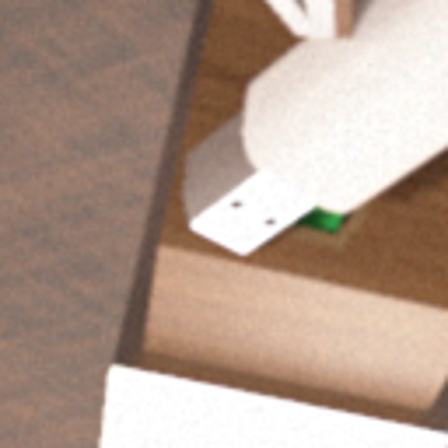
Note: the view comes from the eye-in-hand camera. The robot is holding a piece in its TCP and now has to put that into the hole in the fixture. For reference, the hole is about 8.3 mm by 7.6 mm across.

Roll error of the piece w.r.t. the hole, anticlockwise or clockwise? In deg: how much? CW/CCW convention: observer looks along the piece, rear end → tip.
2.5° anticlockwise
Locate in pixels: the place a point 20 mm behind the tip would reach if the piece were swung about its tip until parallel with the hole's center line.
(247, 77)
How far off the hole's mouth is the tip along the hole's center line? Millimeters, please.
3.3 mm
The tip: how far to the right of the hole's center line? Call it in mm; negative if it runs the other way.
-7.7
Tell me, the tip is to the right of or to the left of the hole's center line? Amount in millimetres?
7.7 mm left
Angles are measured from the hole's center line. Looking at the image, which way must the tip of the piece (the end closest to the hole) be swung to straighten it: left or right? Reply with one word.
right
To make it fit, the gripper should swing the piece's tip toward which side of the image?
Right
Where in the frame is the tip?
(220, 207)
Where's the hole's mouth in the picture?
(311, 195)
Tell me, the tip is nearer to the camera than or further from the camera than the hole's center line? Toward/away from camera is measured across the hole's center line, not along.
nearer
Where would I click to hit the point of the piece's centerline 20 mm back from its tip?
(359, 104)
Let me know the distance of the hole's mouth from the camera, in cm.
15.0 cm
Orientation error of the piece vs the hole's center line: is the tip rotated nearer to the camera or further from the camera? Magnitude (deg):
8.0° nearer
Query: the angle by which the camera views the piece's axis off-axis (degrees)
45.8
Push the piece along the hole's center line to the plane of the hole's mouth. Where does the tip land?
(216, 225)
